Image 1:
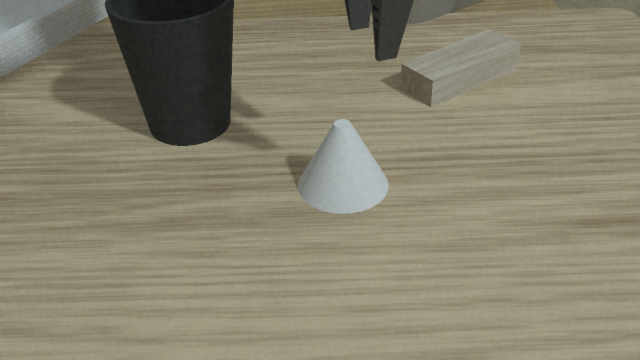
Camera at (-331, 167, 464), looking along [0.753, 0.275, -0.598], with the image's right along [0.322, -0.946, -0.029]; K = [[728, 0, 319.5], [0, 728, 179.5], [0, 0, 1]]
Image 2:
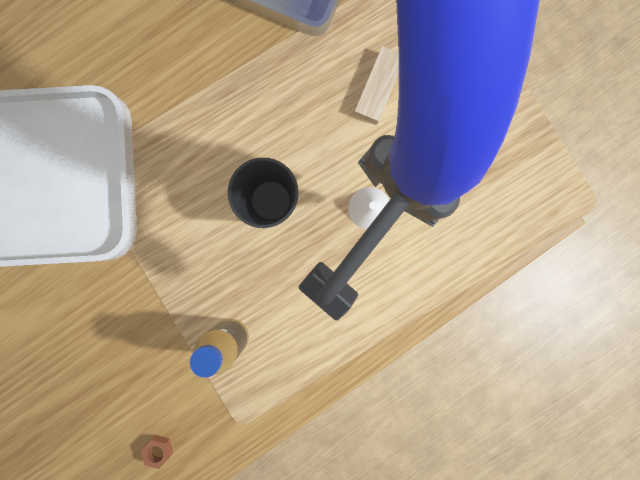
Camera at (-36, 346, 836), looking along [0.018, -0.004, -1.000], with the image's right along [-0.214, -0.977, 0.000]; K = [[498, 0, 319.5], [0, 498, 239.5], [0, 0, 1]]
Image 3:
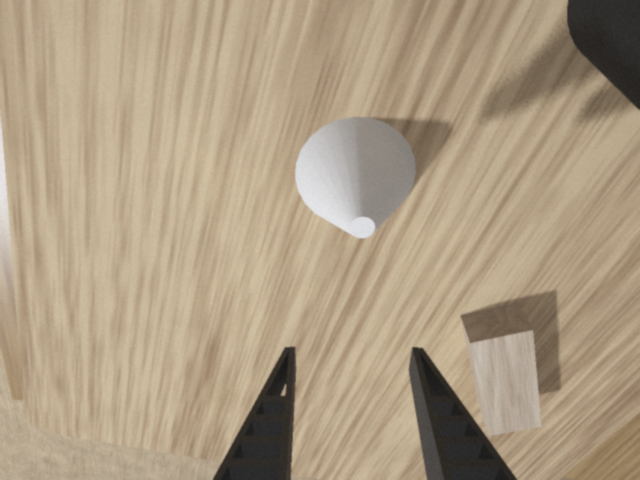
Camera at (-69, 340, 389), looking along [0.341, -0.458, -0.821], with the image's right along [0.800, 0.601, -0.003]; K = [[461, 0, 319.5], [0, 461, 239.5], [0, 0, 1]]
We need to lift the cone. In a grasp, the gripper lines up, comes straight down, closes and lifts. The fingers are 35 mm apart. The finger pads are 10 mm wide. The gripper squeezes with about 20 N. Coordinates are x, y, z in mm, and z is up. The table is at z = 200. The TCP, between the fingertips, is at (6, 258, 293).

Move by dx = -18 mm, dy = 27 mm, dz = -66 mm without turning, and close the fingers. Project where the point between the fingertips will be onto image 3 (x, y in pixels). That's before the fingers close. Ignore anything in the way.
(351, 168)

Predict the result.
A finger catches its edge, and pushes it aside.

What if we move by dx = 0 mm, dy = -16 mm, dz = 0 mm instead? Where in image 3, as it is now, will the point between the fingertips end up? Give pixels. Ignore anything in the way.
(321, 385)

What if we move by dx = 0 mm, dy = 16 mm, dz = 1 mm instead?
(388, 332)
